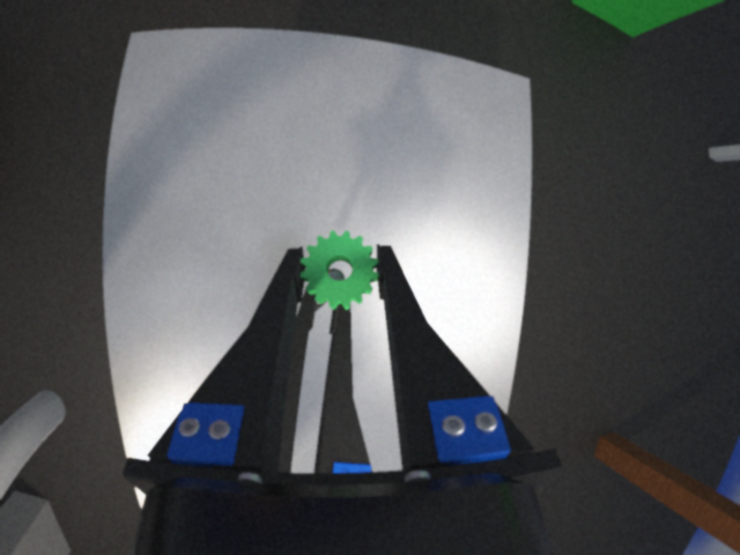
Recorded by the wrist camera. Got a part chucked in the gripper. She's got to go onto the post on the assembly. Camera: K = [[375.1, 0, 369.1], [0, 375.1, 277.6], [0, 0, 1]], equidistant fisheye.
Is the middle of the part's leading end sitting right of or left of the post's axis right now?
Right

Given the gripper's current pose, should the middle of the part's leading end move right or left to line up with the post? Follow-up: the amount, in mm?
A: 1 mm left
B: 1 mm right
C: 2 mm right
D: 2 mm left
D

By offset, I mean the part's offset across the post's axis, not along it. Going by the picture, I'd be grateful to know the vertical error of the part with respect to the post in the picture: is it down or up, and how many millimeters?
Up, 2 mm

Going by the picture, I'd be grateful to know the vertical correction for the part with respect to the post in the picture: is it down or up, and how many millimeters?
Down, 2 mm

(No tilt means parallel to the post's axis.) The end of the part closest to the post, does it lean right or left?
It leans right.

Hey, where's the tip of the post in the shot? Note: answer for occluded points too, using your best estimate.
[334, 278]

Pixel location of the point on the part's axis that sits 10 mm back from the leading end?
[339, 268]

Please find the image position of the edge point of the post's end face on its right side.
[342, 279]

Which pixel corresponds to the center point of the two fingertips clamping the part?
[340, 258]

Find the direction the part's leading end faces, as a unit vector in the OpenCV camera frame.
[-0.03, 0.16, 0.99]

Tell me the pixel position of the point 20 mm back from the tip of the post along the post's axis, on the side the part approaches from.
[341, 270]

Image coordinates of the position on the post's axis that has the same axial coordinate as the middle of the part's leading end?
[335, 277]

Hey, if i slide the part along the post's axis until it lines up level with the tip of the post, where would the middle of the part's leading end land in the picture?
[339, 274]
